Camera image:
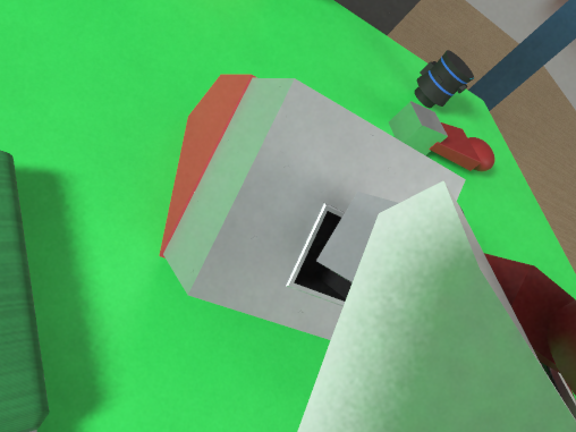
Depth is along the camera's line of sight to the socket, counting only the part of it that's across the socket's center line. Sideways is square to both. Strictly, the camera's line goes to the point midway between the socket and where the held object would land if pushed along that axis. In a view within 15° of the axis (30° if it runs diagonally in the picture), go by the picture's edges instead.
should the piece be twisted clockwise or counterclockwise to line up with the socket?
counterclockwise
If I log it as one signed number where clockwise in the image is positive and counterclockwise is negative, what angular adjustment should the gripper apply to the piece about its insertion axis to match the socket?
-8.8°
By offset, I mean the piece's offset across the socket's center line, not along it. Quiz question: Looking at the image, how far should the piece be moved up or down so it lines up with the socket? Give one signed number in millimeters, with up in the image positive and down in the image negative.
-6.5 mm
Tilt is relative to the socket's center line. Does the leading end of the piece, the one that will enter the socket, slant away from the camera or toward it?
away
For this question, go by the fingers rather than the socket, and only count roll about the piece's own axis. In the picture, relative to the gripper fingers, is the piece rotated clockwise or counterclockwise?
It's rotated counterclockwise.
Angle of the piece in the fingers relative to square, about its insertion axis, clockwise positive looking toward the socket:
-15.8°
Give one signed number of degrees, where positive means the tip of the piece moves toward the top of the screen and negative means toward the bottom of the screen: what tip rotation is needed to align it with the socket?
2.5
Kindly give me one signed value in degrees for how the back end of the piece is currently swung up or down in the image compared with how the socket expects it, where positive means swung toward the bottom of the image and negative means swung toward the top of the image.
-2.5°
